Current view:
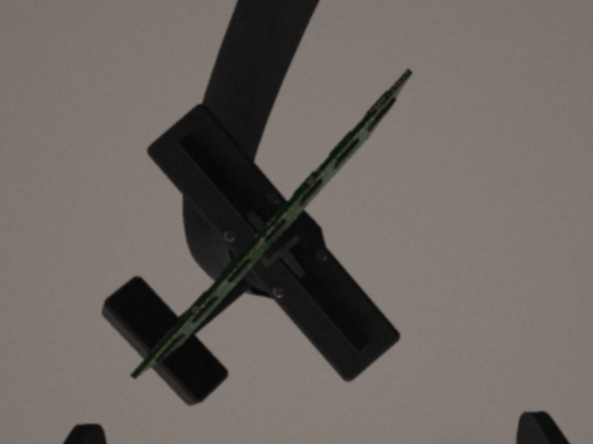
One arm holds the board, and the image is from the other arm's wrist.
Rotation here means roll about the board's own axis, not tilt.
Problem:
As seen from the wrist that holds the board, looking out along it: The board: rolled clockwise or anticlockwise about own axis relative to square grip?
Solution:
Clockwise

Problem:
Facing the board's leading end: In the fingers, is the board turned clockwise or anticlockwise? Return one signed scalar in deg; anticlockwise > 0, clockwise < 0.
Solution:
+7

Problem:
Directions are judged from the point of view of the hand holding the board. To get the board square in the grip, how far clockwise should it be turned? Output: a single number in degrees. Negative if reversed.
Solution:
-7
